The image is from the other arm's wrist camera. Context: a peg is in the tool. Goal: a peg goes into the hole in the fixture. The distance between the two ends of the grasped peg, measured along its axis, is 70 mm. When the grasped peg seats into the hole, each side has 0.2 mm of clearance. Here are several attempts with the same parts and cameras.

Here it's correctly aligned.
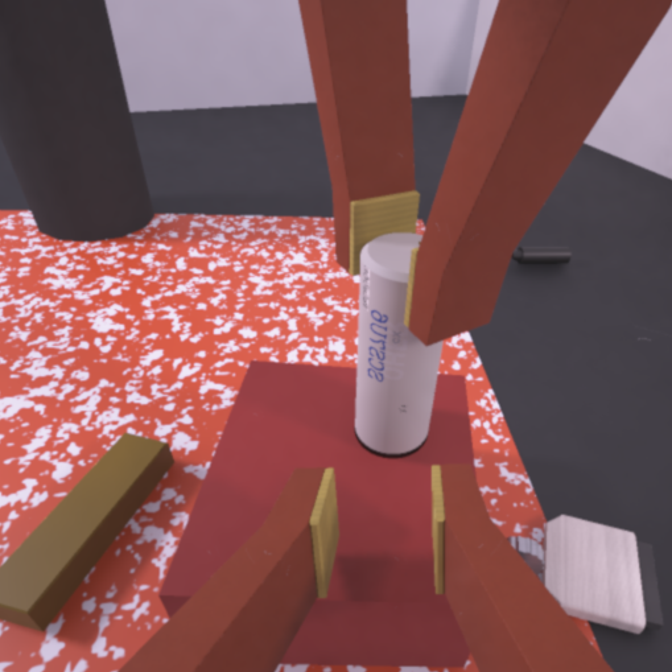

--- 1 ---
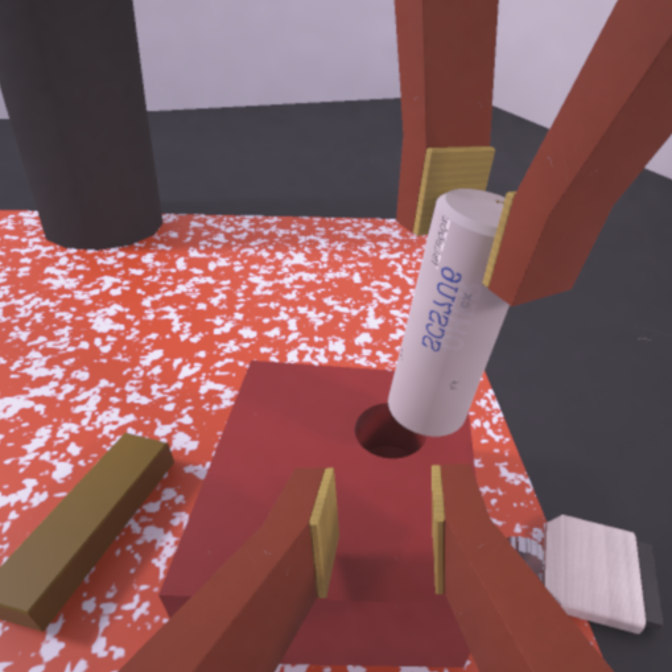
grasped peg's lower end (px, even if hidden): x=426, y=409

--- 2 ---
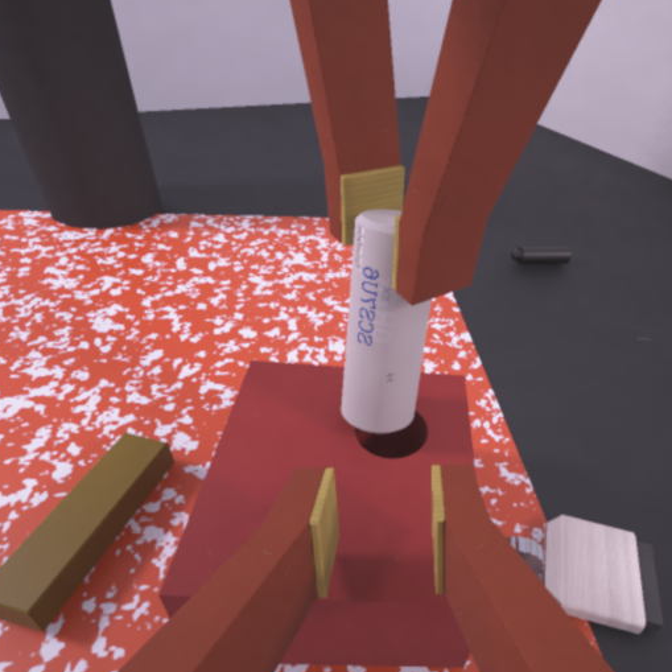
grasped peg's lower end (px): x=377, y=414

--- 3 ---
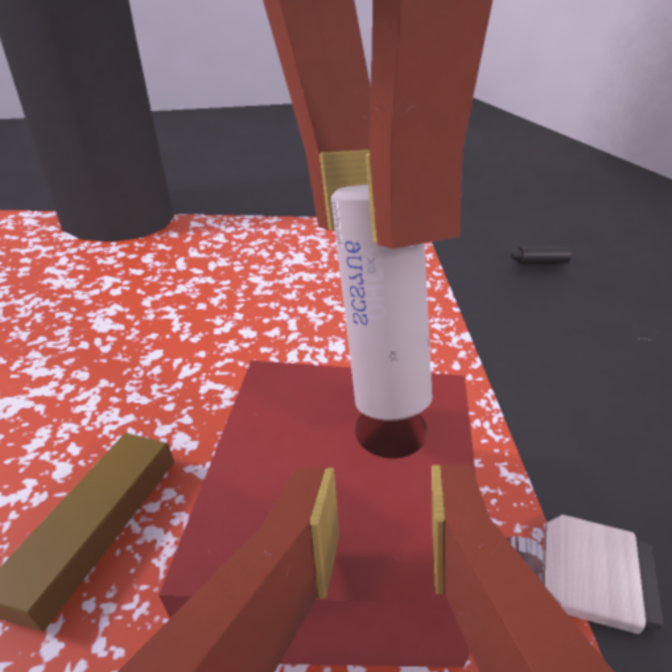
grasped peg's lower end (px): x=394, y=403
